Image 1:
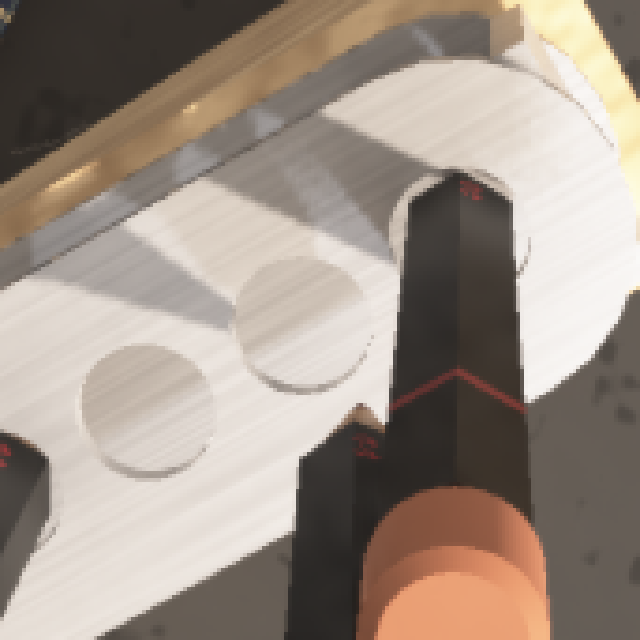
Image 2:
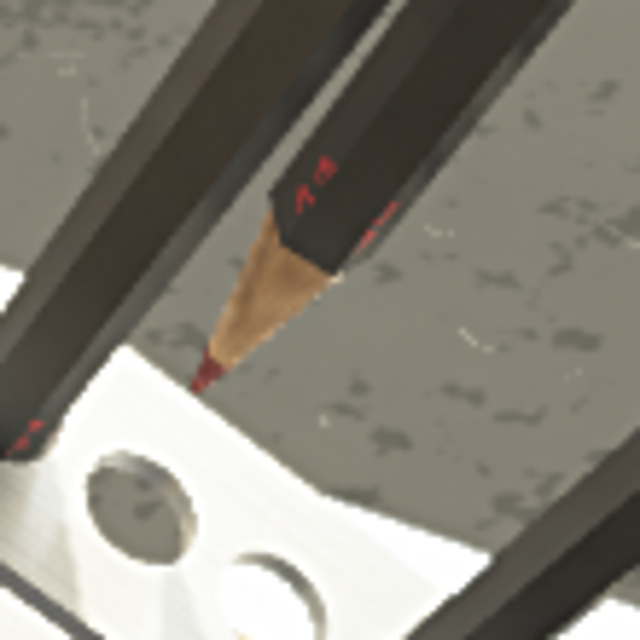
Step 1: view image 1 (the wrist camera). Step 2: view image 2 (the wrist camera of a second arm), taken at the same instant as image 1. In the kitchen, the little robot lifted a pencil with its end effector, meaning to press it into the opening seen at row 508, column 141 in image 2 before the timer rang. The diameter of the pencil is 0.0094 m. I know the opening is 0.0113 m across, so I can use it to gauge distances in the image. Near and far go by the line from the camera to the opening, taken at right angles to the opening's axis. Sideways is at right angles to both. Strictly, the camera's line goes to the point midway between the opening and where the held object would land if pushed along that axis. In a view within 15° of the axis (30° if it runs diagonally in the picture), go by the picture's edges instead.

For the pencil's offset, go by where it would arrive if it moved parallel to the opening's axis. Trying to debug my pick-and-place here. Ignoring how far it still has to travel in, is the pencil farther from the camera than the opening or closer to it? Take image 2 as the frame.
Farther

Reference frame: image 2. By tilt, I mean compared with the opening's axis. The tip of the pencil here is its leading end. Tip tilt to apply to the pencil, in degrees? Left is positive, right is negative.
+2°

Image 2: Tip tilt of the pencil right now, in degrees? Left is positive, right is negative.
-2°
